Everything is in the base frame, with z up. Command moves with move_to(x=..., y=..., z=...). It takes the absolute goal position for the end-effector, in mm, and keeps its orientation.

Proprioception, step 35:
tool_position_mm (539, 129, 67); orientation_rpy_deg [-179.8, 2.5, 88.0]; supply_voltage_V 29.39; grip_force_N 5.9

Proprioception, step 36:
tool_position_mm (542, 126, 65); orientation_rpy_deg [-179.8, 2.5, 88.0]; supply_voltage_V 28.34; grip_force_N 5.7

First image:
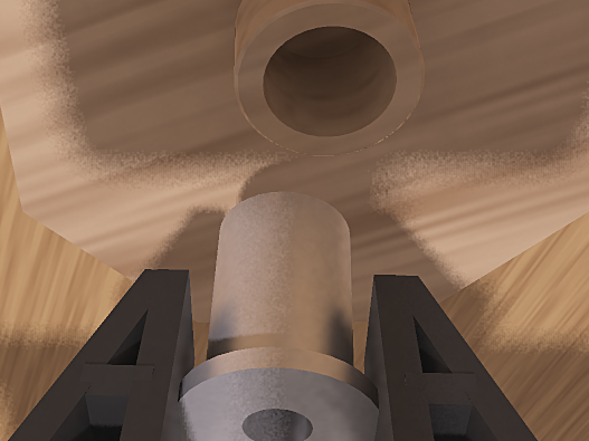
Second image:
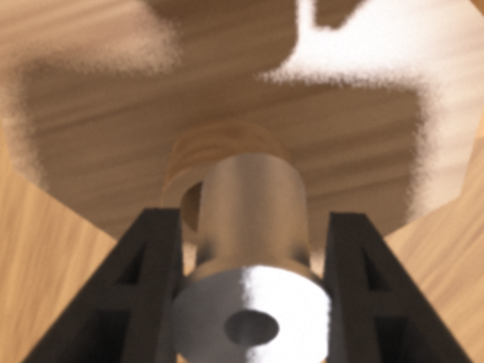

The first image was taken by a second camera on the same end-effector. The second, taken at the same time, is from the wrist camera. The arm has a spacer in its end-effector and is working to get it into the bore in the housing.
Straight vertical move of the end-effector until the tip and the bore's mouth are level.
move_to(x=542, y=126, z=56)
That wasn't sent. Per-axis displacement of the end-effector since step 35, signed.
(3, -3, -2)
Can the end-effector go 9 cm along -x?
move_to(x=452, y=126, z=65)
